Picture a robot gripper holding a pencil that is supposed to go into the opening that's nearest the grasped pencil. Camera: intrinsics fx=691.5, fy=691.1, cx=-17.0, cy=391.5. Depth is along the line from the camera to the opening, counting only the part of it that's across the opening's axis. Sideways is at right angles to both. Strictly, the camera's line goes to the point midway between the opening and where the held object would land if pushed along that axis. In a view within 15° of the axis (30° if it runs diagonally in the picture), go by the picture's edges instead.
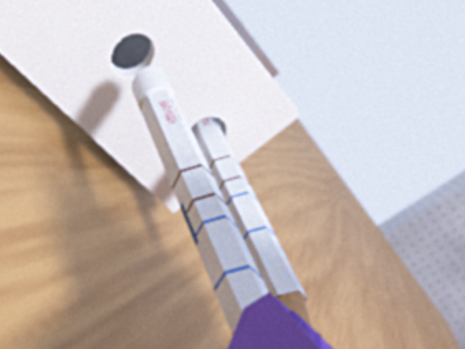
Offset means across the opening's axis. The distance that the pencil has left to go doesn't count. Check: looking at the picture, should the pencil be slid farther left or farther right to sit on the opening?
Farther left
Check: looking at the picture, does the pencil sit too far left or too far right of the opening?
Too far right
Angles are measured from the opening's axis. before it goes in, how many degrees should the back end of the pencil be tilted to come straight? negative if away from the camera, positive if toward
+2°
